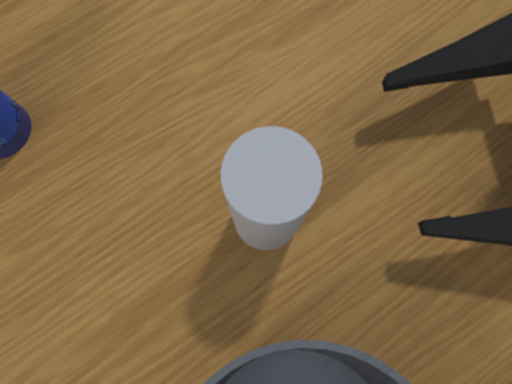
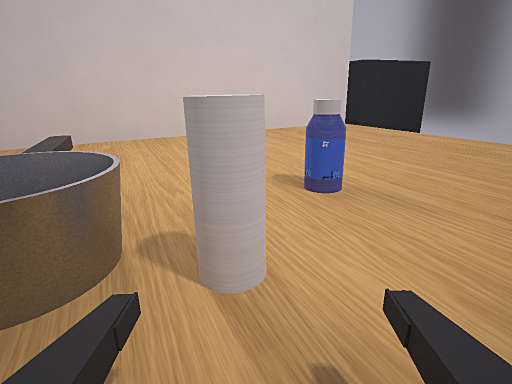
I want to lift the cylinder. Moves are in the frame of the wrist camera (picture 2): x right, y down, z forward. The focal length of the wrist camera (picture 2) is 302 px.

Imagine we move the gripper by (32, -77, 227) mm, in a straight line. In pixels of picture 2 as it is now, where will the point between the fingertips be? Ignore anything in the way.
(287, 152)

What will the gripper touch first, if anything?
The cylinder

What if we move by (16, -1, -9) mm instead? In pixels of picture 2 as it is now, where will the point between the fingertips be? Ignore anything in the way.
(315, 307)

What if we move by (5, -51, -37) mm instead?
(290, 108)

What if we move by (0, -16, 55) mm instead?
(259, 229)

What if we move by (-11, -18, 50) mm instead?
(236, 225)

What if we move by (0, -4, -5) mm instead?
(261, 294)

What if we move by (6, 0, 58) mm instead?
(271, 259)

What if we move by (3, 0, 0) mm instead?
(271, 300)

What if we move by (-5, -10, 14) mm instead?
(246, 258)
